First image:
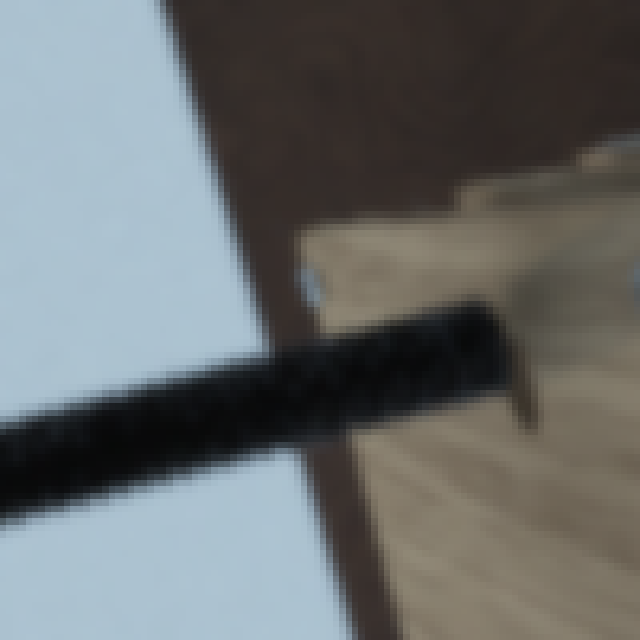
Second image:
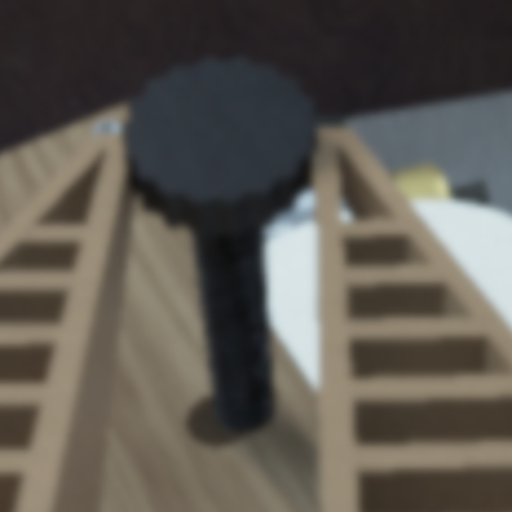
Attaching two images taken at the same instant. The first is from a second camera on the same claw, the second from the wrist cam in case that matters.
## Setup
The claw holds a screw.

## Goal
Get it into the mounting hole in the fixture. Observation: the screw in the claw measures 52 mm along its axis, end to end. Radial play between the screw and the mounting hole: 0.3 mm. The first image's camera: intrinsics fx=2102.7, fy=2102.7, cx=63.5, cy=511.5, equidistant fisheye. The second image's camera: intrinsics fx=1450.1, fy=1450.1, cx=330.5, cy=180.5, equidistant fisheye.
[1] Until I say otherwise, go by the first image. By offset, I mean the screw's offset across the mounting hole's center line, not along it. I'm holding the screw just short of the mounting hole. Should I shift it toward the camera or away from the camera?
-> I should shift it away from the camera.

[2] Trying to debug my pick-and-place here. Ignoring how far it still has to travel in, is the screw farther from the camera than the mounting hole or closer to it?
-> Closer

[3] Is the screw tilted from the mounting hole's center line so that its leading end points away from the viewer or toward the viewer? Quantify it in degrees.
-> 7° away

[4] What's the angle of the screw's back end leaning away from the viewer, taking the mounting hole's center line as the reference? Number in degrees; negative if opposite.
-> -7
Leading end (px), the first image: (490, 346)
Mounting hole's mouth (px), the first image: (516, 378)
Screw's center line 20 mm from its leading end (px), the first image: (241, 411)
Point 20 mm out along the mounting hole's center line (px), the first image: (266, 452)
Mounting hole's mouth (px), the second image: (220, 419)
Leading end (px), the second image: (244, 408)
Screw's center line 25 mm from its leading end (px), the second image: (233, 290)
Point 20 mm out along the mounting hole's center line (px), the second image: (194, 316)
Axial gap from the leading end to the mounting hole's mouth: 1.8 mm
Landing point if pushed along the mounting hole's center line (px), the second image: (246, 417)
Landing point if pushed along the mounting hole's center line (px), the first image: (512, 339)

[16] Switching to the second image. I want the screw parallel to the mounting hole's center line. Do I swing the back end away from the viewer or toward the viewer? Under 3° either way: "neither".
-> Away

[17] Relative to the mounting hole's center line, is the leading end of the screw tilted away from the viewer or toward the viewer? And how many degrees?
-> 6° away
